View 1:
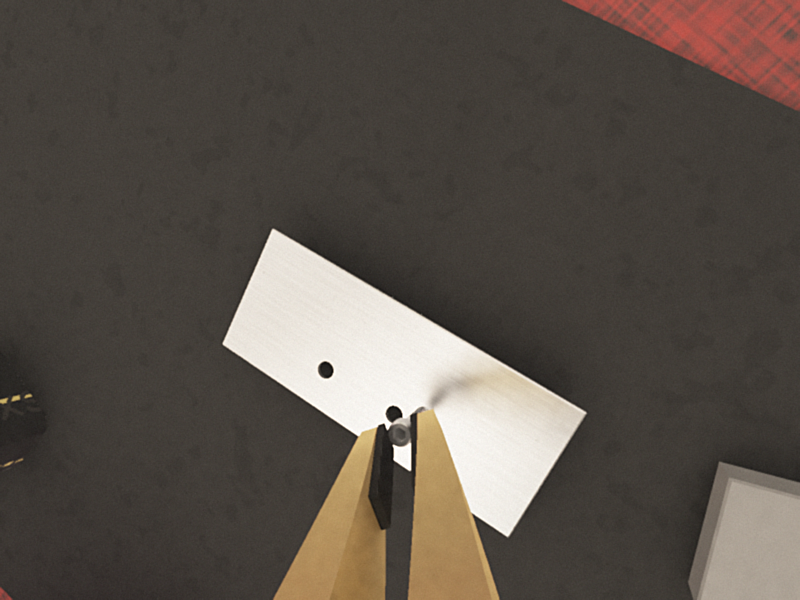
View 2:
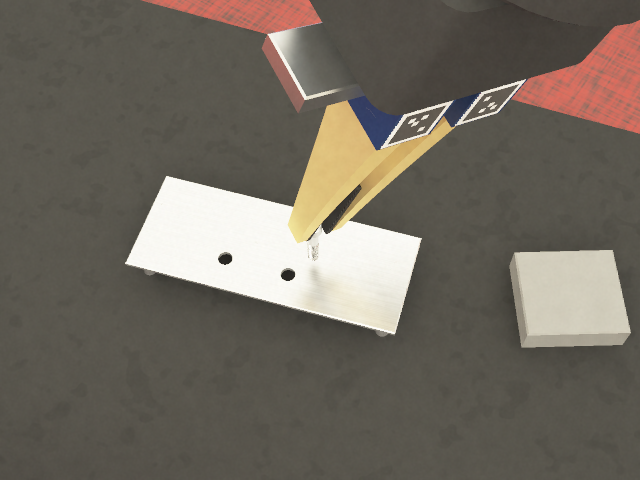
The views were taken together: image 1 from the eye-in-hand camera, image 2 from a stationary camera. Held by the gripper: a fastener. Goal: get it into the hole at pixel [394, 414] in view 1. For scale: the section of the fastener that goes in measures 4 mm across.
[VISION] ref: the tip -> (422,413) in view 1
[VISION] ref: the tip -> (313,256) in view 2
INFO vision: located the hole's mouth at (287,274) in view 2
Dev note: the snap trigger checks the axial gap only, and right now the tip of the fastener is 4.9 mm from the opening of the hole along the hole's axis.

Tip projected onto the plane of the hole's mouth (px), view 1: (428,408)
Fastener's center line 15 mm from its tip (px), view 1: (406,428)
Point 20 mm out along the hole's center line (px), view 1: (366,436)
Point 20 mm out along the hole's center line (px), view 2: (285,246)
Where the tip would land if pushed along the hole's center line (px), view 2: (313,263)

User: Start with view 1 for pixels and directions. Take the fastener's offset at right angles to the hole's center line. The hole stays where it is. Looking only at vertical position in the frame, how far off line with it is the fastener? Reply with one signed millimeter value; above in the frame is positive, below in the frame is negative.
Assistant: +2.8 mm

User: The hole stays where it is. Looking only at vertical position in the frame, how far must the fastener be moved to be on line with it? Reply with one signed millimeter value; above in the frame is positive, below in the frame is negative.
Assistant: -2.8 mm
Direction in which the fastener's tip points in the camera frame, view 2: [-0.01, 0.53, 0.85]

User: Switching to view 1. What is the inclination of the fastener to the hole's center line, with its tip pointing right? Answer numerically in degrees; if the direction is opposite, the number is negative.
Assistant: -1
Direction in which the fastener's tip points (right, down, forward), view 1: [0.30, -0.05, 0.95]

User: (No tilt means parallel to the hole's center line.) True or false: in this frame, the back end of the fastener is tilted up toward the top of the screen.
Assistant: True
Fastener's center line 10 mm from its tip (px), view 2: (313,241)
